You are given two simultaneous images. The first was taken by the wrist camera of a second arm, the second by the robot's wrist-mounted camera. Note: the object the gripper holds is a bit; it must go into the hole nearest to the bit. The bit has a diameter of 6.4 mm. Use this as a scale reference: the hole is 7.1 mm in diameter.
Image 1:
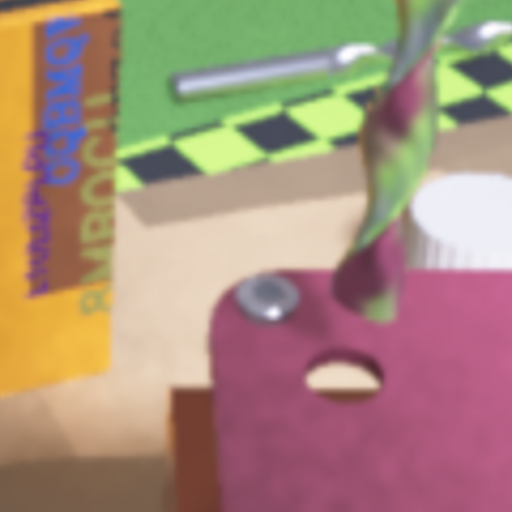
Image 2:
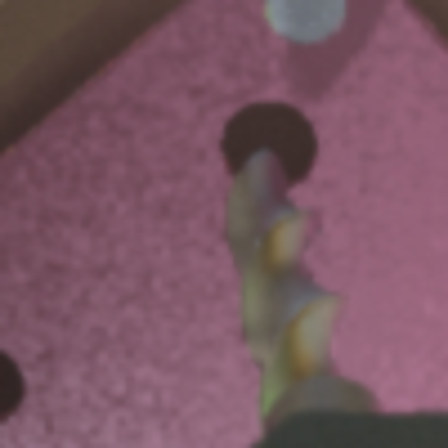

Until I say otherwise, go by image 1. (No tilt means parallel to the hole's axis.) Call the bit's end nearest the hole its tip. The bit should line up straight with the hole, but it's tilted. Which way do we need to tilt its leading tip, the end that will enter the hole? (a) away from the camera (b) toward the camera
a
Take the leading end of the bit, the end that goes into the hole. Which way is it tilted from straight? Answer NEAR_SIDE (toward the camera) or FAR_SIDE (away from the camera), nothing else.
NEAR_SIDE
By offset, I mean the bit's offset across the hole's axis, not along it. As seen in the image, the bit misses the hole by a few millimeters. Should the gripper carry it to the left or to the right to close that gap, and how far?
To the left, 0.6 mm
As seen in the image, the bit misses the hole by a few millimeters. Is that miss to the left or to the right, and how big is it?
To the right, 0.6 mm
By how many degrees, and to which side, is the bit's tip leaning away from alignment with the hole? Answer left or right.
2 degrees, left
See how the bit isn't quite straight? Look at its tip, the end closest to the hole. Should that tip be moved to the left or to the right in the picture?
Right
